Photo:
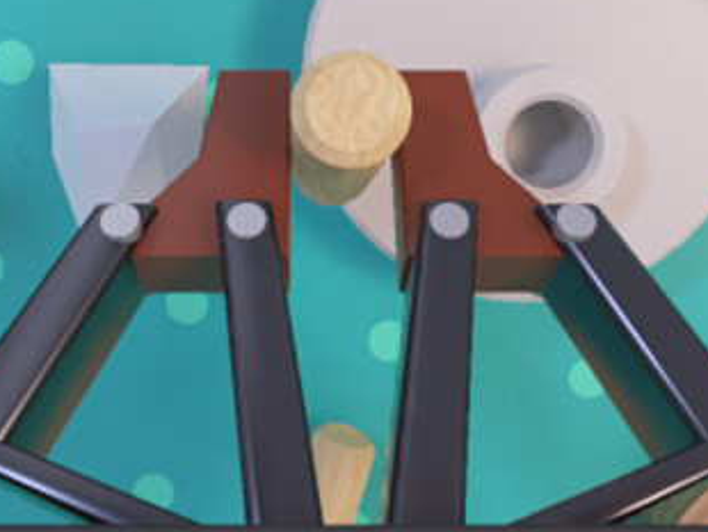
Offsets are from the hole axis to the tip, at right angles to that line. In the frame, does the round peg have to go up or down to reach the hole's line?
It has to go up in the frame.
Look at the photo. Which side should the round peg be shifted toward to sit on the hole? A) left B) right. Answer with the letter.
B
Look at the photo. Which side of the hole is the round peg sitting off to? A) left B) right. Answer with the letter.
A
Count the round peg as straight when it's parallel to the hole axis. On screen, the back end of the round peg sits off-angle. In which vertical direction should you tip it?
Down
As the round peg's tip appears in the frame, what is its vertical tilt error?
Tip tilted down
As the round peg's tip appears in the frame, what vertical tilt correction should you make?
Tip tilted up
